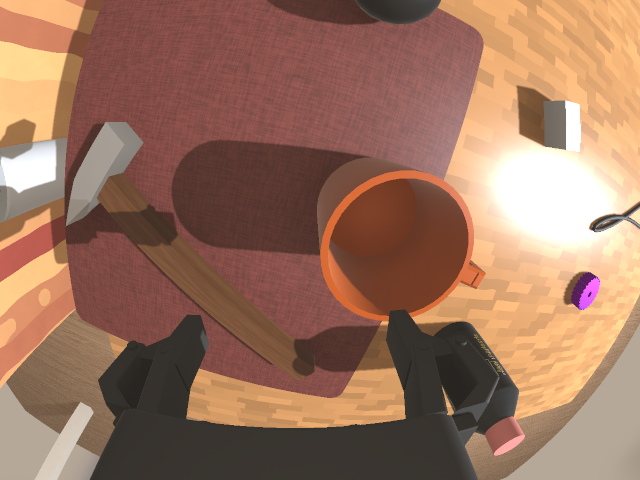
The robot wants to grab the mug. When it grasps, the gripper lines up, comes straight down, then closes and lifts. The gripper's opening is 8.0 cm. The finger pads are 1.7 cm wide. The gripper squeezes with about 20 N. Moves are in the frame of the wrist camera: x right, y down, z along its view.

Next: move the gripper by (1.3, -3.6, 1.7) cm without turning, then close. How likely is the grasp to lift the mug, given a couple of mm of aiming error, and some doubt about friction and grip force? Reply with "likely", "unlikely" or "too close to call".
too close to call

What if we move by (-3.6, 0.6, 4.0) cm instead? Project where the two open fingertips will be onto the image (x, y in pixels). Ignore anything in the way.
(179, 315) and (307, 316)

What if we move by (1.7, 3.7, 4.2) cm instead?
(264, 367) and (395, 360)

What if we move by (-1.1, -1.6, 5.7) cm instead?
(223, 277) and (349, 274)

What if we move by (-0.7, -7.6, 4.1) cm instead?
(221, 178) and (359, 172)

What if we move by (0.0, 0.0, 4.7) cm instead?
(235, 306) and (369, 302)

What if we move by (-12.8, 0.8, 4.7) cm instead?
(88, 302) and (169, 308)

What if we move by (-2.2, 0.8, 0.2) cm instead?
(168, 339) and (336, 343)
